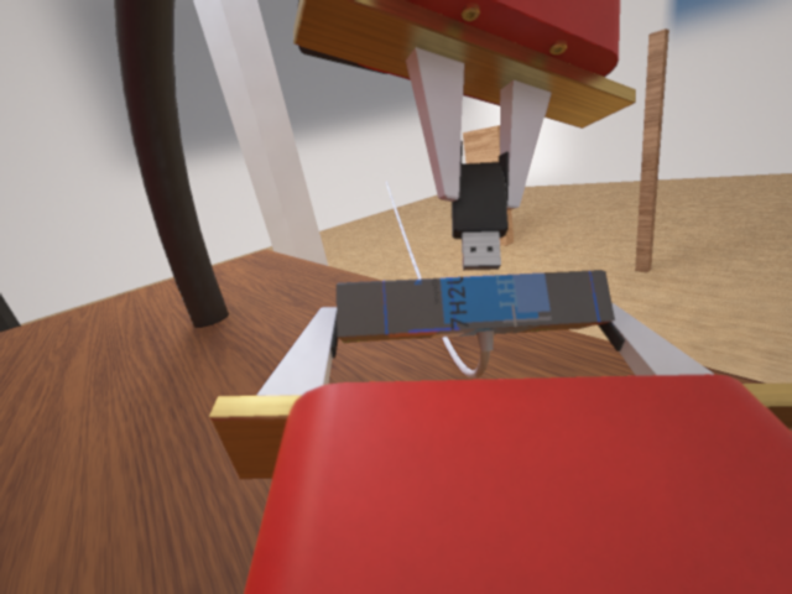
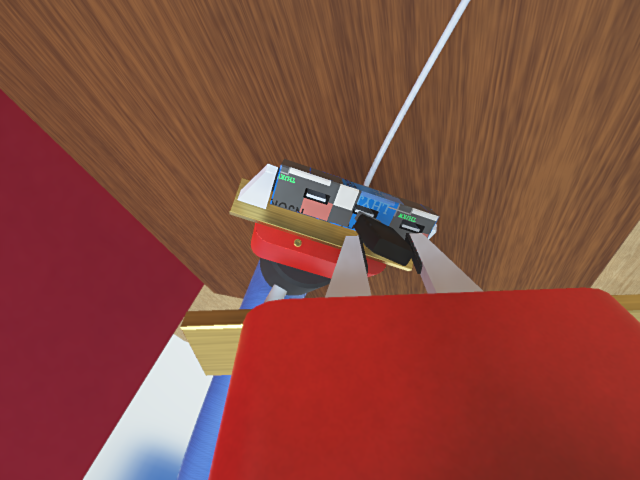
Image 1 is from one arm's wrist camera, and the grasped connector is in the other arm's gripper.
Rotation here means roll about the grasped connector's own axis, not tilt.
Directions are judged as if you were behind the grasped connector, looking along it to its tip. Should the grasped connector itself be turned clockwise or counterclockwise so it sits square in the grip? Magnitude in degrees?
Counterclockwise, 29°
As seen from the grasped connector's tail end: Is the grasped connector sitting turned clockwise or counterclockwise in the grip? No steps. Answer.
Clockwise
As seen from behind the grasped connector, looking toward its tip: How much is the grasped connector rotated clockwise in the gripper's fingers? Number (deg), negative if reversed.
29
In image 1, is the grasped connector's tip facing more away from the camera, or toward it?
Toward
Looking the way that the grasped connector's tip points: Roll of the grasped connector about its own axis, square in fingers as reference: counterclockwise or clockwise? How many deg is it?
Clockwise, 29°
